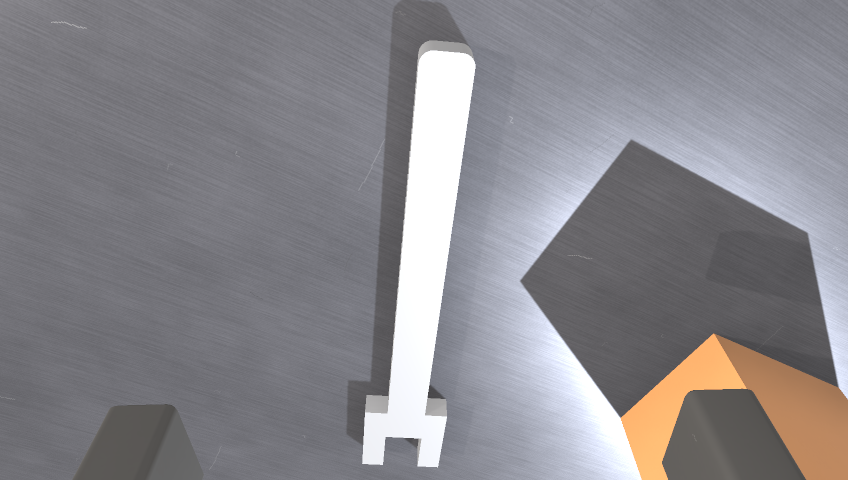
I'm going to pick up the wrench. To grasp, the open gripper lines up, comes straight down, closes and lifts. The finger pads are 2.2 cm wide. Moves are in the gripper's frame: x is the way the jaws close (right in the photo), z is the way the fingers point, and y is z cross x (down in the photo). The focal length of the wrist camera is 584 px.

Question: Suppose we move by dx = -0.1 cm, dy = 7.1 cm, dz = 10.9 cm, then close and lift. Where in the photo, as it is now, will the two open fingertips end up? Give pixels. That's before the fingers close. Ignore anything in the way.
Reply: [318, 317] and [531, 311]

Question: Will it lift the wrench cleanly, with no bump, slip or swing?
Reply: Yes.

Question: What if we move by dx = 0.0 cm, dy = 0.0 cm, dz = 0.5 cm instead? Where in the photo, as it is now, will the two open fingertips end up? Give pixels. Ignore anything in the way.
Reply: [200, 419] and [662, 407]

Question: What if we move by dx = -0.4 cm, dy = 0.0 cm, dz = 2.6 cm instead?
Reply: [210, 337] and [607, 327]

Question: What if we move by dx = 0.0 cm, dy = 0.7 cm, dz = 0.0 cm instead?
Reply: [202, 465] and [662, 453]

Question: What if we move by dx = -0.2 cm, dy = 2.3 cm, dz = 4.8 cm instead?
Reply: [261, 341] and [580, 333]

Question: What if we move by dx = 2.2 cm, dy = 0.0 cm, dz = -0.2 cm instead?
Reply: [315, 446] and [801, 433]

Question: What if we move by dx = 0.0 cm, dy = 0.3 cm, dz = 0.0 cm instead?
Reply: [197, 452] and [667, 440]
